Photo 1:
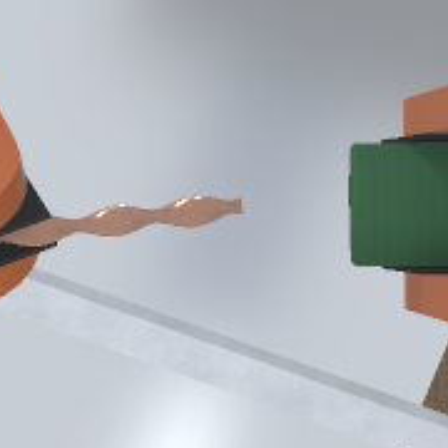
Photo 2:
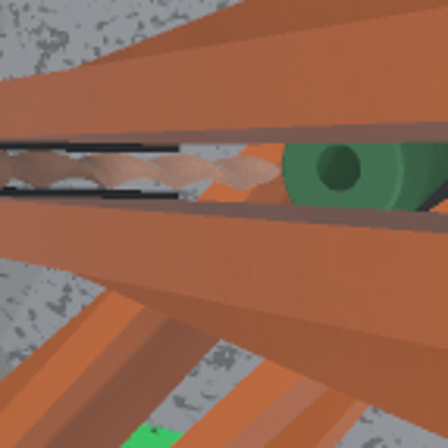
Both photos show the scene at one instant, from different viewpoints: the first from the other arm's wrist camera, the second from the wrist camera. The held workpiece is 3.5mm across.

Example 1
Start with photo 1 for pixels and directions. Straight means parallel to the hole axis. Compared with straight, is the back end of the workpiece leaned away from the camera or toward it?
Toward the camera

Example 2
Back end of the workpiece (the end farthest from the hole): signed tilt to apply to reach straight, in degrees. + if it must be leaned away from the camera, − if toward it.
3°

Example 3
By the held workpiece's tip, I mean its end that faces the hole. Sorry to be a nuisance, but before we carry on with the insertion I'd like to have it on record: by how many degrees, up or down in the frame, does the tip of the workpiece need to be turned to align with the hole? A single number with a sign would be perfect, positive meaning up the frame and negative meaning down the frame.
-7°

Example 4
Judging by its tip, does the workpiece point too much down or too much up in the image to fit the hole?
up
